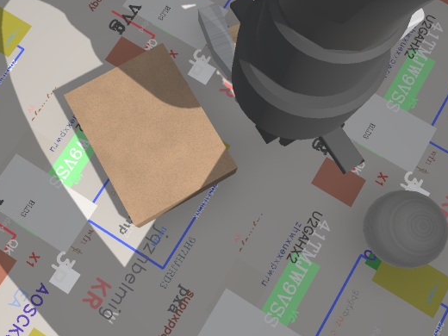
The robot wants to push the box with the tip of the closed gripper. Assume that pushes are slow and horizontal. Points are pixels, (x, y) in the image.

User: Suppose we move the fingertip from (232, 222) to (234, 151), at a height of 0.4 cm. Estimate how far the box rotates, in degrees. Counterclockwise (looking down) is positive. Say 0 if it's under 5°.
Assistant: 18
